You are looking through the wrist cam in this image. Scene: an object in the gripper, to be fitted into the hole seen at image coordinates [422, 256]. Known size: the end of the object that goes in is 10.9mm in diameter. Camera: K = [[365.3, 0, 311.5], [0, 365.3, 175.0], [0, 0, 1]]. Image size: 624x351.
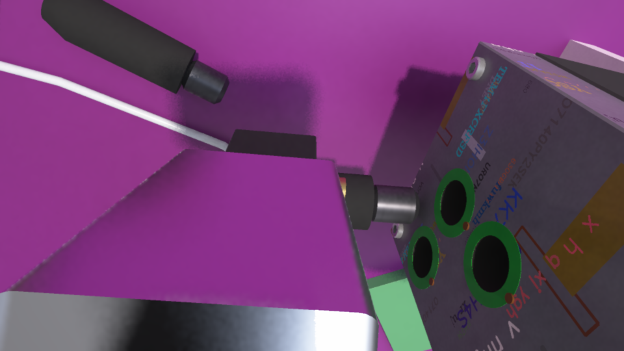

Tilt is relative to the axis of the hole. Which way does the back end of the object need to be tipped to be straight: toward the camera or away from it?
The back end needs to be tipped toward the camera.
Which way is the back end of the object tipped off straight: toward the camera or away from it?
The back end is tipped away from the camera.
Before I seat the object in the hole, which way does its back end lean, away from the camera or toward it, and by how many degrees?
Away from the camera, by 8 degrees.
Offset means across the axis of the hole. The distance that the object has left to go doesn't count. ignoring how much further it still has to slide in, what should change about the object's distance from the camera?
make it closer
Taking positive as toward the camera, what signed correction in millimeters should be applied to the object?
+3.7 mm
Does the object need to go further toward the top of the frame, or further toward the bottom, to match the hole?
Further toward the bottom
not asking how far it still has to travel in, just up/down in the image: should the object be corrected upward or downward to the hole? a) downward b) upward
a
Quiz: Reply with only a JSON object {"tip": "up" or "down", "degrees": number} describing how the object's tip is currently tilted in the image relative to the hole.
{"tip": "up", "degrees": 3}
